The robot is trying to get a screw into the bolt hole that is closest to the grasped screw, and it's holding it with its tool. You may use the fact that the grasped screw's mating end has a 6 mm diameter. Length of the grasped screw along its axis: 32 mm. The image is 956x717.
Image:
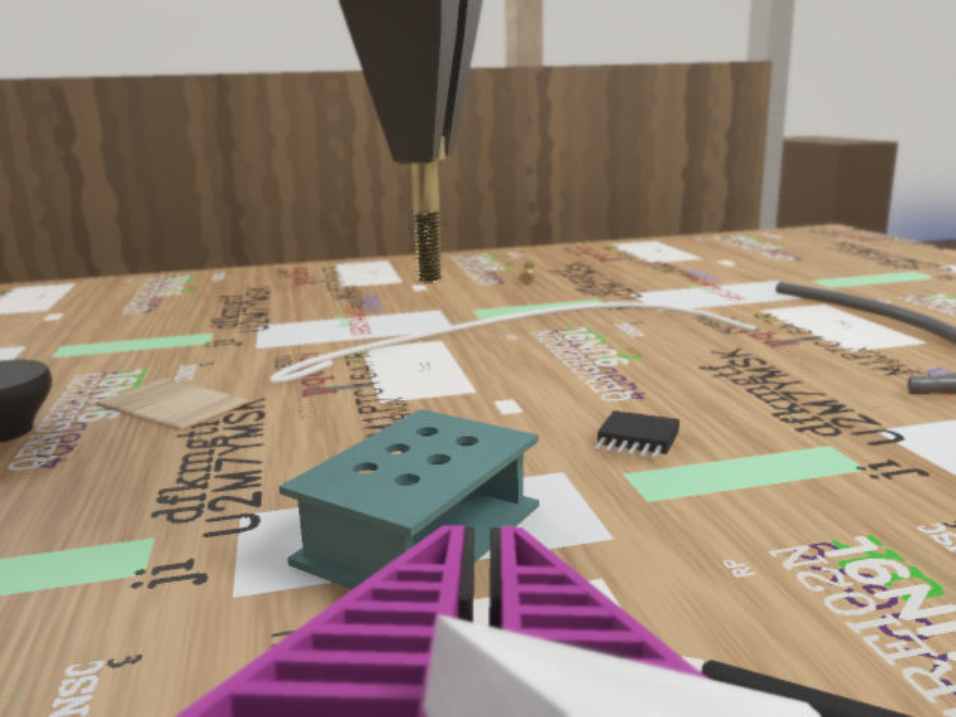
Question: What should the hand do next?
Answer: It's lined up and straight, so slide it straight in.

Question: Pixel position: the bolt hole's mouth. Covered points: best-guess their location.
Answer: x=438, y=459

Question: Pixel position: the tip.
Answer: x=430, y=280

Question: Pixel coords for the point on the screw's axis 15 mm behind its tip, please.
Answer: x=426, y=215

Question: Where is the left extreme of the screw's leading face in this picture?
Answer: x=417, y=281

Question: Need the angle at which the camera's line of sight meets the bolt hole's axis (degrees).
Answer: 64.9

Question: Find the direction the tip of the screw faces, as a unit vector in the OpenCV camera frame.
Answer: [0.03, 0.95, 0.31]

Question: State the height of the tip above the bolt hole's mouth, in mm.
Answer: 44.9

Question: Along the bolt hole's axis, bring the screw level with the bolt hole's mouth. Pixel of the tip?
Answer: x=438, y=459

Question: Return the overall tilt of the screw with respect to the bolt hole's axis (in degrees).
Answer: 0.2
